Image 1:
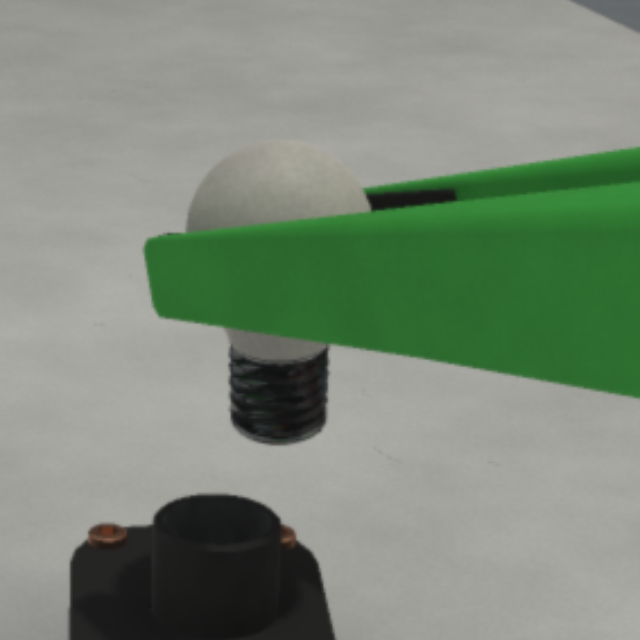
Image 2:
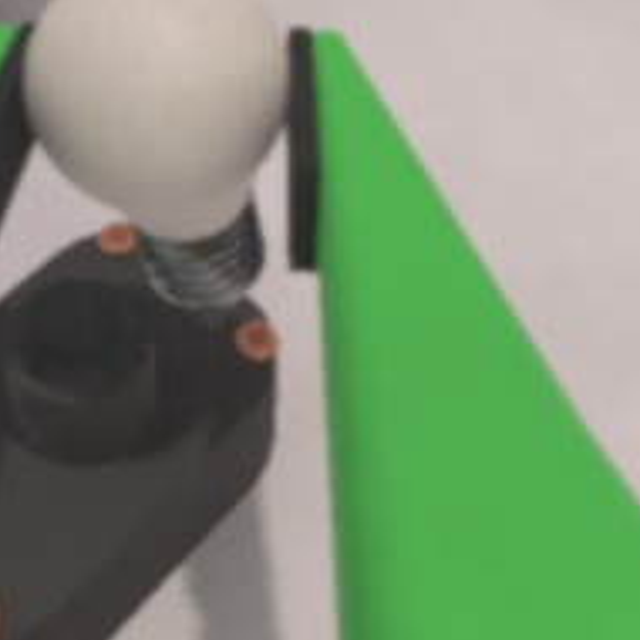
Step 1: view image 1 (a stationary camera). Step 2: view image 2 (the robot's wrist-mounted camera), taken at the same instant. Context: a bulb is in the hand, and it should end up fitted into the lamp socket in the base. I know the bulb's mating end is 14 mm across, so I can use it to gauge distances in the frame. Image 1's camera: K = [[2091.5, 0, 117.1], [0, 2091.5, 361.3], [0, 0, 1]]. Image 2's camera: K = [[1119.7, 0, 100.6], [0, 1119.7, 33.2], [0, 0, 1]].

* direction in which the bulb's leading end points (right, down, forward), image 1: [0.04, 0.86, 0.51]
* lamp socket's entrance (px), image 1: (217, 520)
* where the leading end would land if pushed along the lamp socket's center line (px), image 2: (208, 310)
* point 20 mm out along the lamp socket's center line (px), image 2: (57, 221)
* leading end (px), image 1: (278, 420)
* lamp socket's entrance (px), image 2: (75, 335)
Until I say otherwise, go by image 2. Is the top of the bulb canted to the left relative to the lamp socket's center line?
yes
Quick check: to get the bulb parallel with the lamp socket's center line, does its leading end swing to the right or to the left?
left
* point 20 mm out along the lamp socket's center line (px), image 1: (221, 385)
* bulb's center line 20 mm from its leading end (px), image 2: (174, 147)
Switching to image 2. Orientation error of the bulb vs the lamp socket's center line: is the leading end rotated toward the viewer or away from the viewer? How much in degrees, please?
4° away
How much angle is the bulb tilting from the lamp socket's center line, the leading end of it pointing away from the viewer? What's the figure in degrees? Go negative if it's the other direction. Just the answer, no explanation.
4
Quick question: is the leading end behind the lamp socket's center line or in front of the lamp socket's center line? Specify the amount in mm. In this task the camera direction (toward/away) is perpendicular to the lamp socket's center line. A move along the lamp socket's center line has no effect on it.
2 mm behind
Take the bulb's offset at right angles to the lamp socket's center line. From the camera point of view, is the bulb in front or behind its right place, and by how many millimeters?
Behind, 2 mm
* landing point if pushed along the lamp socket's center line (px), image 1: (275, 480)
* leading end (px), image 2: (206, 260)
